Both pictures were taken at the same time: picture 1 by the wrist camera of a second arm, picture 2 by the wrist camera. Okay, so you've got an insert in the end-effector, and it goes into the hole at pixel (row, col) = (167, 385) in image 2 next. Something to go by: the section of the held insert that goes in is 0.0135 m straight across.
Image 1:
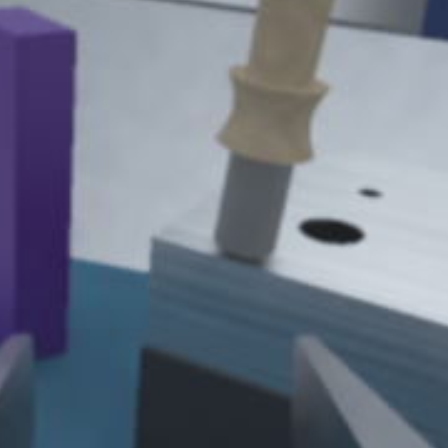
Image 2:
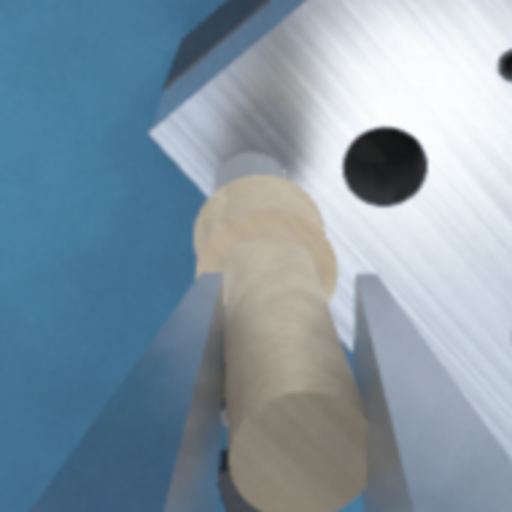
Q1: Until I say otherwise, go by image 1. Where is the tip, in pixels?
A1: x=244, y=244

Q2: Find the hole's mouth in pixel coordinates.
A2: x=331, y=231

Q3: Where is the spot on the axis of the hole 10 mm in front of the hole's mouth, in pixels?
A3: x=337, y=189

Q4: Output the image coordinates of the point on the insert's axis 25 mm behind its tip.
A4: x=267, y=132

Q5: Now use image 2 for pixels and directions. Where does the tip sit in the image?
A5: x=250, y=188

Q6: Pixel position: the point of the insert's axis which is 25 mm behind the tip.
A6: x=261, y=244

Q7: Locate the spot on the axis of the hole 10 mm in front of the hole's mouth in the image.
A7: x=389, y=187

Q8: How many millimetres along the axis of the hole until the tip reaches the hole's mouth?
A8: 0.8 mm

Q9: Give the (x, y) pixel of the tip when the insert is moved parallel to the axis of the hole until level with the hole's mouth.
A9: x=250, y=186

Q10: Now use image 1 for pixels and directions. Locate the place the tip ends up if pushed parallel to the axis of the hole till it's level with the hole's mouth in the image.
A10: x=243, y=248

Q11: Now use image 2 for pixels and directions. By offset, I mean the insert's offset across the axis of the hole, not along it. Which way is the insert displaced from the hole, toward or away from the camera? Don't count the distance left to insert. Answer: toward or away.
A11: away

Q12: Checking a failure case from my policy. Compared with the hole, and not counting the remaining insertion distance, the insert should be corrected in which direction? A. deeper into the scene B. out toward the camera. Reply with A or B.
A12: B

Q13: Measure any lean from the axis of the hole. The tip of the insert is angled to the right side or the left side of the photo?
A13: It is angled to the left side.

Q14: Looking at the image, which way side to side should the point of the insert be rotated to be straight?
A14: Right

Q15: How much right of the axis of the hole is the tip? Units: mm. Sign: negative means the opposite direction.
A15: -23.5
